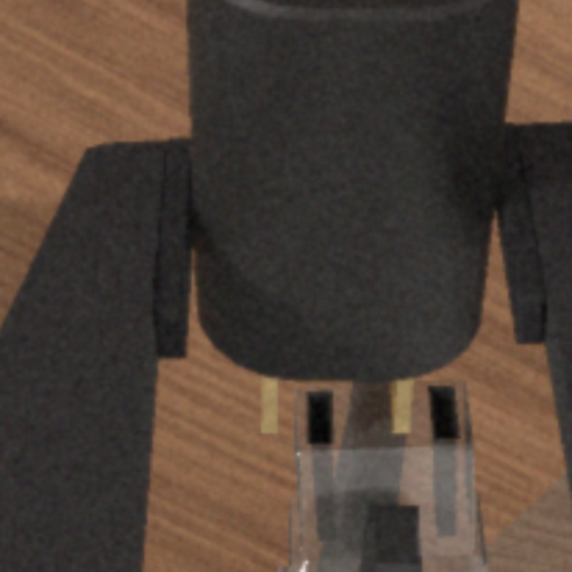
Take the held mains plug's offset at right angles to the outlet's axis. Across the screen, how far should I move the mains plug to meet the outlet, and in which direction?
4.7 mm to the right
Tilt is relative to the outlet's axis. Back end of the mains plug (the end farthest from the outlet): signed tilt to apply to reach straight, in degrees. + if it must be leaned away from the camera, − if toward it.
4°
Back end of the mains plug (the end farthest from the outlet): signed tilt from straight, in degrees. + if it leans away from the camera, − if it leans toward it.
-4°
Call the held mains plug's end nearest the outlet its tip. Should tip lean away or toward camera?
toward
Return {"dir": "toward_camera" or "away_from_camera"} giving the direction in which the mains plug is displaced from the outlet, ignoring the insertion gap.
{"dir": "toward_camera"}
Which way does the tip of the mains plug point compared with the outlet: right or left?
Left
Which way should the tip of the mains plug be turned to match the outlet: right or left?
Right
